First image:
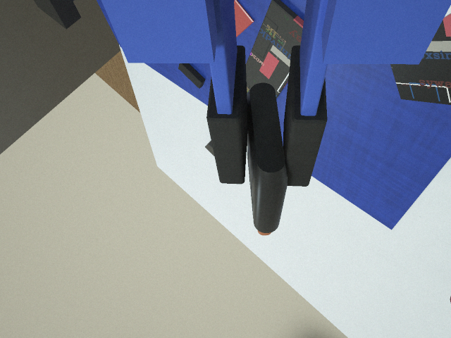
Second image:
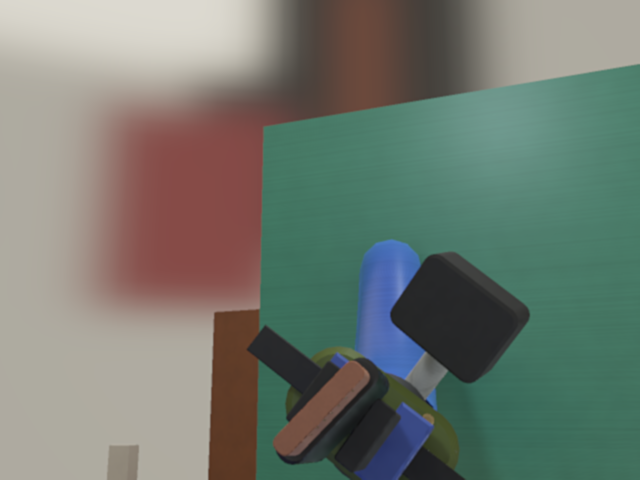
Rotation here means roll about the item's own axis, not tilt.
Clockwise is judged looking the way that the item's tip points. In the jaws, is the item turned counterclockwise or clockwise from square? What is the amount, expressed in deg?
Counterclockwise, 8°
